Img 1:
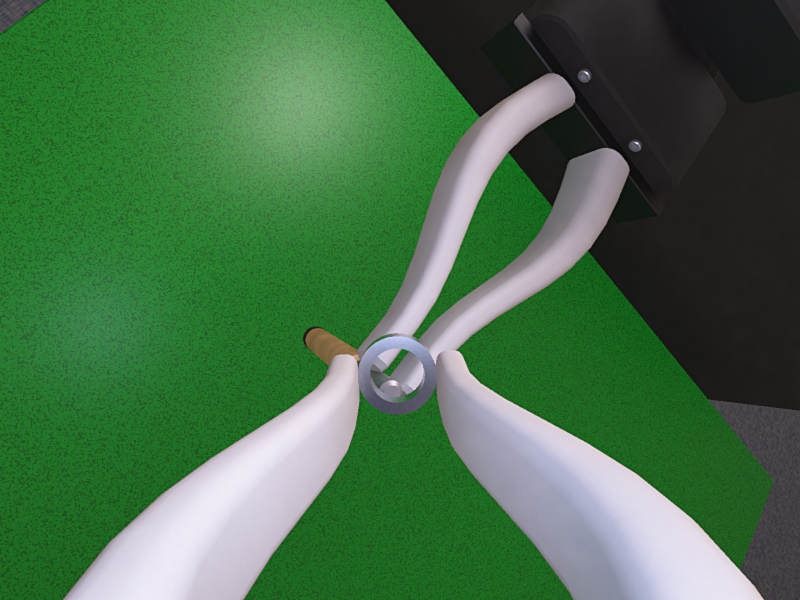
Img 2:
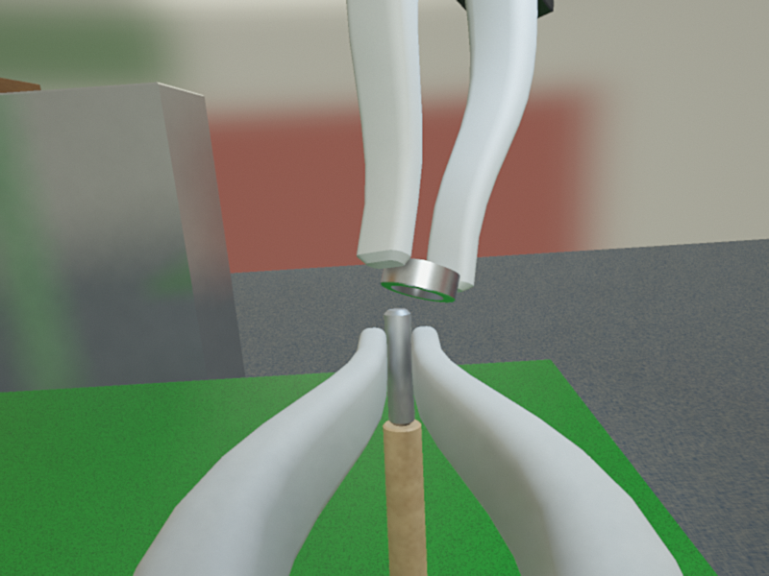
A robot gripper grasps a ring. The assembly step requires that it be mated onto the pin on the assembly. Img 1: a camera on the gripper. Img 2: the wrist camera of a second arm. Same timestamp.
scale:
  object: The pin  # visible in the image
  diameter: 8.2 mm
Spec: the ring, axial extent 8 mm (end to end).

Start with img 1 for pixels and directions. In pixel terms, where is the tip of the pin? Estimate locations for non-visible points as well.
(392, 394)
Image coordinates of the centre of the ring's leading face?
(397, 370)
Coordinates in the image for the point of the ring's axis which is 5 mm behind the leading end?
(397, 373)
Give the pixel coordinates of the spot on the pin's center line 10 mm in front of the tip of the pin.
(403, 402)
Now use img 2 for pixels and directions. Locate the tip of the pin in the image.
(397, 309)
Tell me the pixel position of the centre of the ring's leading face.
(417, 293)
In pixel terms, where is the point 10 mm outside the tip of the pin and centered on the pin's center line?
(395, 277)
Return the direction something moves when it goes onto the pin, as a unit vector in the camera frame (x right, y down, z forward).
[0.04, 1.00, 0.07]
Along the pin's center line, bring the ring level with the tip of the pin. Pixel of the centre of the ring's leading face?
(418, 311)
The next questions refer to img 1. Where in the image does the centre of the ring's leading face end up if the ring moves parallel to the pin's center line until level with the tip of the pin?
(391, 366)
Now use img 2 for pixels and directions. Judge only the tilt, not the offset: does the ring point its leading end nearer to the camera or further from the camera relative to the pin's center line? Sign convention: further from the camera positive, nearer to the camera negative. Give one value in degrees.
-13
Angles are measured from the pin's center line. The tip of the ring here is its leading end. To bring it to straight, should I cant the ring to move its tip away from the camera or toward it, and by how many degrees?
Tip away from the camera, 13°
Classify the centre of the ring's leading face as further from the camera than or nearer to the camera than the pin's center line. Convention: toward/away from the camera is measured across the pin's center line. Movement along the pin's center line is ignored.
Nearer
